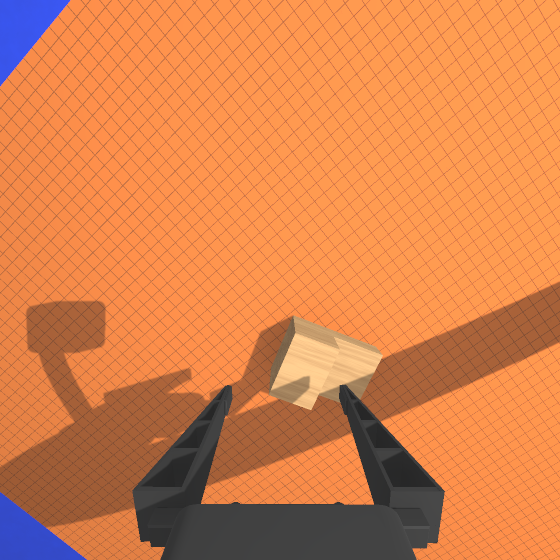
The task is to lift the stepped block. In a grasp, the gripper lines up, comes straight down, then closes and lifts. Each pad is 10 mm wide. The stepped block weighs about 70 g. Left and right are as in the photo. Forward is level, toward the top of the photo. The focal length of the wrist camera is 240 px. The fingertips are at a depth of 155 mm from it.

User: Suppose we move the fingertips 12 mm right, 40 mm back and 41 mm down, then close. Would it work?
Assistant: No
